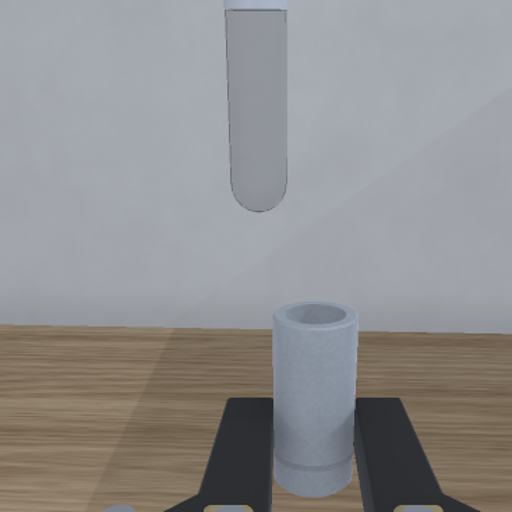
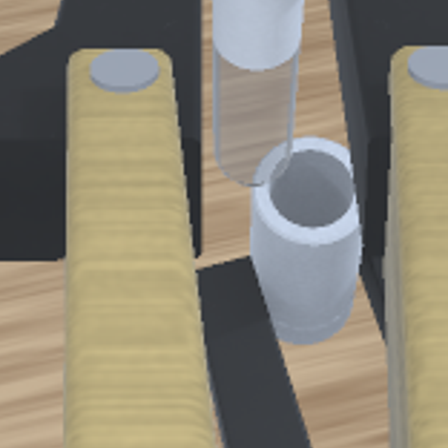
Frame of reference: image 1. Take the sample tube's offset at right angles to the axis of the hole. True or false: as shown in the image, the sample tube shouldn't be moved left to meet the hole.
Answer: True
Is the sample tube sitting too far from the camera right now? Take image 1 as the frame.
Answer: No
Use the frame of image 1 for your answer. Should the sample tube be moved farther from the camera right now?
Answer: Yes
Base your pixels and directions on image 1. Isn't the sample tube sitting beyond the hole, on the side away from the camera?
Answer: No
